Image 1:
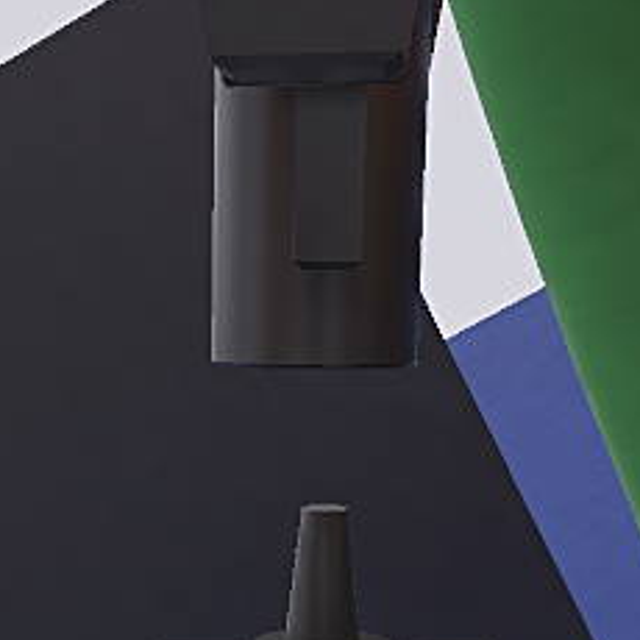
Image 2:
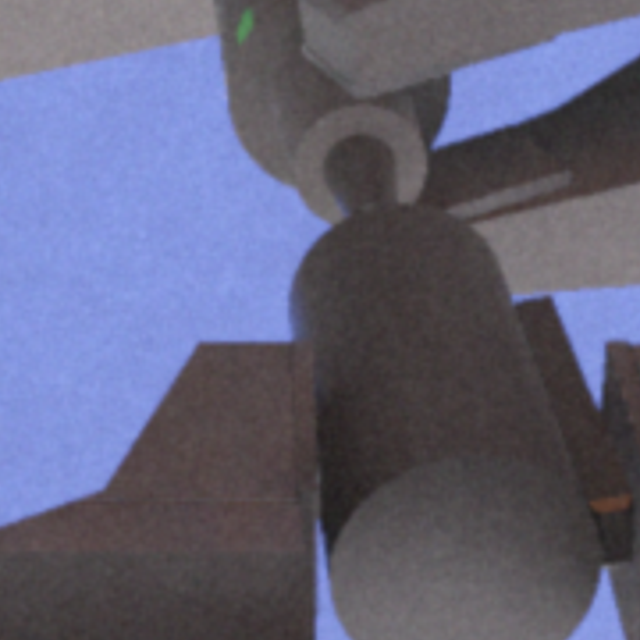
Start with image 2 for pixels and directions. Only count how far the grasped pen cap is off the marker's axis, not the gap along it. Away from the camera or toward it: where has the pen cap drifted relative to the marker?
Away from it
